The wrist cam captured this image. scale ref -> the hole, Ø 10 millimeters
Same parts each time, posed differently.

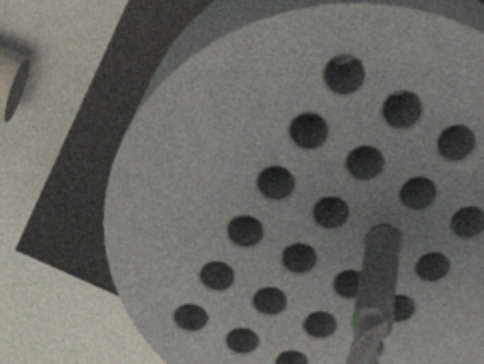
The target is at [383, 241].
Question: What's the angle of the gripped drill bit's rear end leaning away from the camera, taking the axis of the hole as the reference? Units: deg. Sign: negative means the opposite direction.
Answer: -4
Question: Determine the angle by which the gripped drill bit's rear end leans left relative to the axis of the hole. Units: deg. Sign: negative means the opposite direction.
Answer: 8
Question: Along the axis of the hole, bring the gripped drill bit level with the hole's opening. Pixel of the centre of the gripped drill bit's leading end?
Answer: [383, 234]
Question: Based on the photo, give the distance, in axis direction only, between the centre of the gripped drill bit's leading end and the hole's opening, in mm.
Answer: 3.1

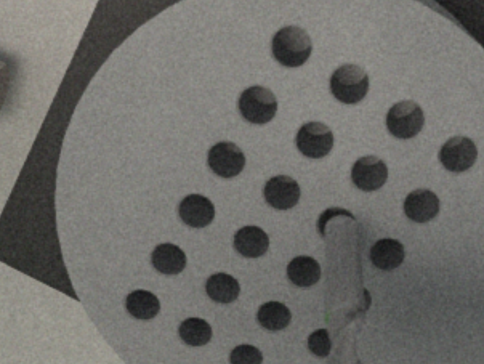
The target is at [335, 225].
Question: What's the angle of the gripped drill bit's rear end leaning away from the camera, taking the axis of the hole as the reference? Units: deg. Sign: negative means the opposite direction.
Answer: 7
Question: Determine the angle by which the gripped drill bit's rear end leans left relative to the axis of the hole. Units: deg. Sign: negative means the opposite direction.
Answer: -2
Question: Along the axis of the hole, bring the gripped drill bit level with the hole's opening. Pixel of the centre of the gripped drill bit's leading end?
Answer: [341, 224]
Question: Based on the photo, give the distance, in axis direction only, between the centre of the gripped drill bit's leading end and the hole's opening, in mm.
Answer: 3.3

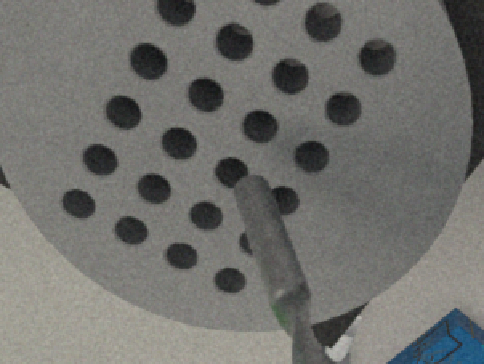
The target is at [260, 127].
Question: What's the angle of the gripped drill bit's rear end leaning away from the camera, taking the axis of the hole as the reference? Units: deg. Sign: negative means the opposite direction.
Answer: 5
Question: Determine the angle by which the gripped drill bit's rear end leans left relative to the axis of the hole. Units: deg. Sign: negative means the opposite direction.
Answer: -20
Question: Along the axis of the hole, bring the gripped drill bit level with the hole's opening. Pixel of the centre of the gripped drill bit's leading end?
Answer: [261, 142]
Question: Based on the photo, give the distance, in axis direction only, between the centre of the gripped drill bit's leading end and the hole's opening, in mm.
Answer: 28.6

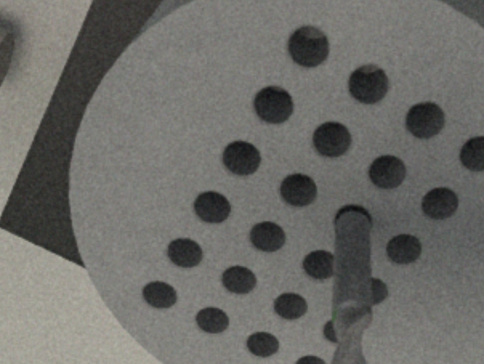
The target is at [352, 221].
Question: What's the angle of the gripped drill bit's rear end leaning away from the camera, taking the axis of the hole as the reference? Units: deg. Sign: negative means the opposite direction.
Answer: 0
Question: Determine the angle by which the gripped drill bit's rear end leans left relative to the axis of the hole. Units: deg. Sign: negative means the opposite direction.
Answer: 0
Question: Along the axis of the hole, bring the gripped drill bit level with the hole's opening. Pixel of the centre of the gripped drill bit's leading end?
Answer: [352, 221]
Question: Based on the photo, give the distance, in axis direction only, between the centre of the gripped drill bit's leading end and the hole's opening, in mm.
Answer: 1.9

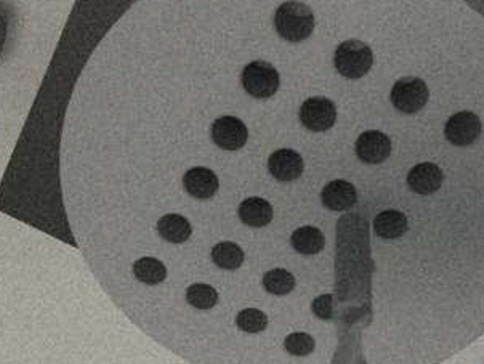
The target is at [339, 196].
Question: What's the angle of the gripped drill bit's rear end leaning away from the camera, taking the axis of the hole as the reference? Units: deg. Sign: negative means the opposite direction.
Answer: 0
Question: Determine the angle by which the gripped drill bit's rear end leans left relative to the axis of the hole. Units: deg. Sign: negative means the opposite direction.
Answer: 0
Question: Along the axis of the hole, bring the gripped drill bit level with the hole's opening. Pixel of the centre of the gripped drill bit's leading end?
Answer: [352, 209]
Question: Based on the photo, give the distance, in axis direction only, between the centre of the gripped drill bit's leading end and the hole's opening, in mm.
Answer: 8.6

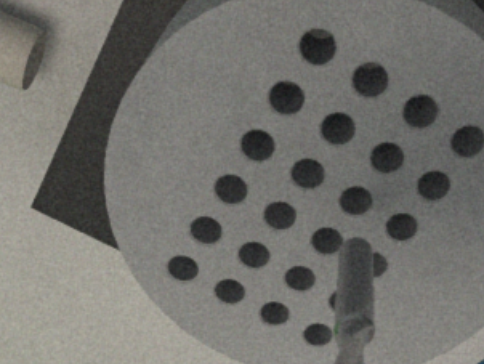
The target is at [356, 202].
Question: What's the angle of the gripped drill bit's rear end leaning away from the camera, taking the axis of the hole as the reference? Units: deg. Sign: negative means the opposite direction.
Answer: -7
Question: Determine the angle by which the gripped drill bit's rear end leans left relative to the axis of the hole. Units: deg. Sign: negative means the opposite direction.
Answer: 1
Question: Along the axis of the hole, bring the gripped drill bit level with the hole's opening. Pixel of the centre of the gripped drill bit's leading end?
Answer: [355, 201]
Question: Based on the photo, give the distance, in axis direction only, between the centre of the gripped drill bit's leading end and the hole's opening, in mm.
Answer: 28.6

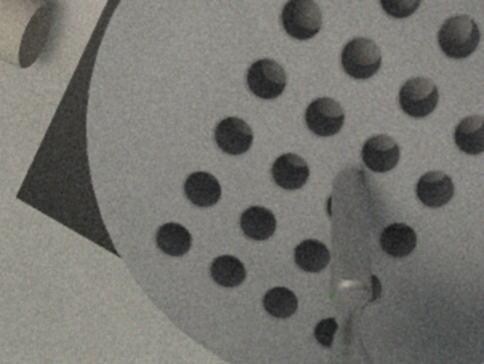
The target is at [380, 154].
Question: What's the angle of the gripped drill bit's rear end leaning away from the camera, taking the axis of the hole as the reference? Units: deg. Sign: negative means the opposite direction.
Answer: 20
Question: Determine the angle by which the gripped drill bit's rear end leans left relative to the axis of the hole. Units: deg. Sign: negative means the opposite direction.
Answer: -6
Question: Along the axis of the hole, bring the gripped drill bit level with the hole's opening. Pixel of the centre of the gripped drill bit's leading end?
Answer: [350, 179]
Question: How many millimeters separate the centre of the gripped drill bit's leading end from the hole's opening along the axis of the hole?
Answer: Unclear when looking along the axis: about 0 to 12 mm. A side view would help.

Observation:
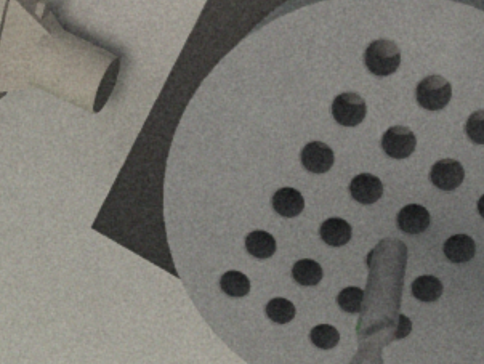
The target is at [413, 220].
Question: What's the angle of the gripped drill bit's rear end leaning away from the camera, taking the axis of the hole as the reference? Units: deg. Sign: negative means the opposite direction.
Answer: 0
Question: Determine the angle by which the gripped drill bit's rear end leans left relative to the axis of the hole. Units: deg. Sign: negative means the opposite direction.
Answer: 2
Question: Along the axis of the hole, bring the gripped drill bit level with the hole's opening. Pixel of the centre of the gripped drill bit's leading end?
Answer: [394, 218]
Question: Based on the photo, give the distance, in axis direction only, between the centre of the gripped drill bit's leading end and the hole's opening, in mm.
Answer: 22.5
